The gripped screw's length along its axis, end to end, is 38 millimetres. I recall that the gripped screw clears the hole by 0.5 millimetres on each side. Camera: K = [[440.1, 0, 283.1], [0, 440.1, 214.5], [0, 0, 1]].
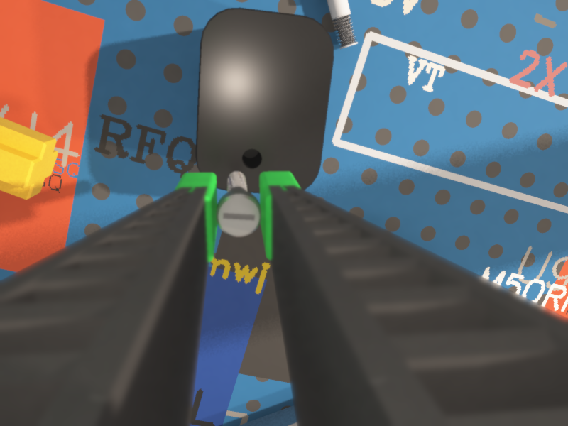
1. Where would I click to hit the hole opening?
(252, 158)
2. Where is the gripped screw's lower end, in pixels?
(236, 179)
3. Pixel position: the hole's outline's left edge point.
(242, 159)
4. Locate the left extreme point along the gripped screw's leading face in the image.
(227, 179)
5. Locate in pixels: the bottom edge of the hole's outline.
(252, 168)
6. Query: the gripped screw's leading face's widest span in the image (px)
18 px
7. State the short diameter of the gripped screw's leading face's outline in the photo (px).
17 px
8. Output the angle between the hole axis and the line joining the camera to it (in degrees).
10°
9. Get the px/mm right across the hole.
2.8
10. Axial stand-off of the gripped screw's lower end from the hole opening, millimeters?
Can't tell exactly when looking along the axis: probably 6 to 22 mm. A look from the side would help.
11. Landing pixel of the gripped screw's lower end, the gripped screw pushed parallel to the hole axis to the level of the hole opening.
(236, 172)
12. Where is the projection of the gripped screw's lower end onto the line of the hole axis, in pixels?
(253, 165)
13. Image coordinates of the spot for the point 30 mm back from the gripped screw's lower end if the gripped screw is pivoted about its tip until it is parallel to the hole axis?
(236, 203)
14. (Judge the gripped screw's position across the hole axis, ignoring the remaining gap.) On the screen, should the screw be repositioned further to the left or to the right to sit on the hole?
It should be repositioned further to the right.
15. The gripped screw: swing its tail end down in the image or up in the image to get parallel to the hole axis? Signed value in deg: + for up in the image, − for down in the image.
2
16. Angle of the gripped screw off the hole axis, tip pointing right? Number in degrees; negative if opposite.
-1
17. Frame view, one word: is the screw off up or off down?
down
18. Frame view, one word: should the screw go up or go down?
up
